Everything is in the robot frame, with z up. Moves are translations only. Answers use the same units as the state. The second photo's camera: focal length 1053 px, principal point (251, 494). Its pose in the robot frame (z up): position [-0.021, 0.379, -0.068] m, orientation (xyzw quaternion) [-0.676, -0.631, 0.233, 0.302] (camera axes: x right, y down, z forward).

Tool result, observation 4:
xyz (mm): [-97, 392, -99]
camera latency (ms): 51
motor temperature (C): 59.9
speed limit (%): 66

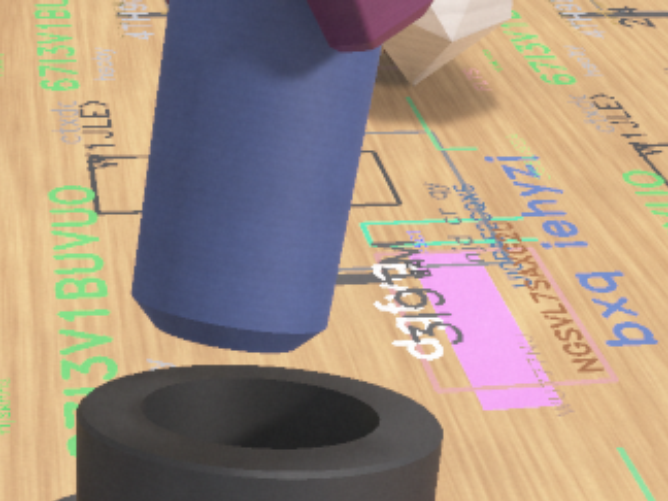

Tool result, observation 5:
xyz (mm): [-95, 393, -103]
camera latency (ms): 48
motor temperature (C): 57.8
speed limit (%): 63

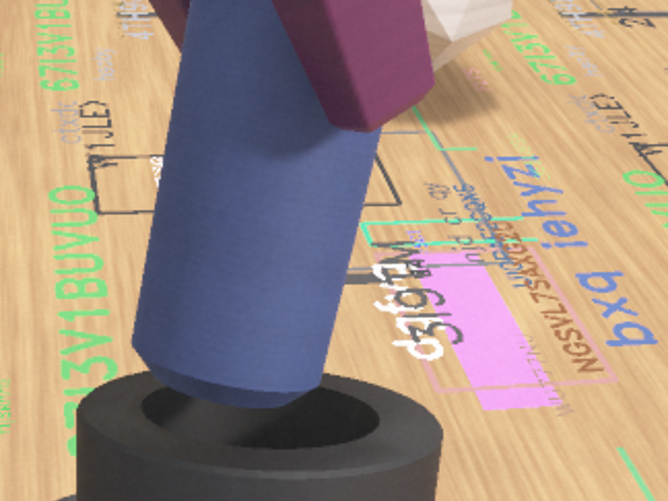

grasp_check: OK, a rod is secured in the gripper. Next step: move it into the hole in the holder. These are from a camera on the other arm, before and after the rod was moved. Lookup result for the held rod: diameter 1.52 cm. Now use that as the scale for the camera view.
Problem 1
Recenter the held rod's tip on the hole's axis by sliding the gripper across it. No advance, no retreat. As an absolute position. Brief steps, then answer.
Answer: Now at [-95, 393, -103]
Move by [-1, 3, -1]
x: -95 - 1 = -96
y: 393 + 3 = 396
z: -103 - 1 = -104
=> [-96, 396, -104]

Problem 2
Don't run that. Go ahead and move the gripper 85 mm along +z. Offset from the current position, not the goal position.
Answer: [0, 0, 85]

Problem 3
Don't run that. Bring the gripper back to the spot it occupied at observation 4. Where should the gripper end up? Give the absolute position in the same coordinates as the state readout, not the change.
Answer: [-97, 392, -99]
